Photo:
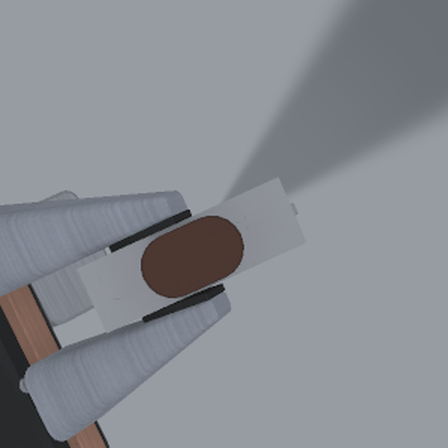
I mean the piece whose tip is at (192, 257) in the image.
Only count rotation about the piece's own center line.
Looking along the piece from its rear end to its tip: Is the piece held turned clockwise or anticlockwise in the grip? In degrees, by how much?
0°
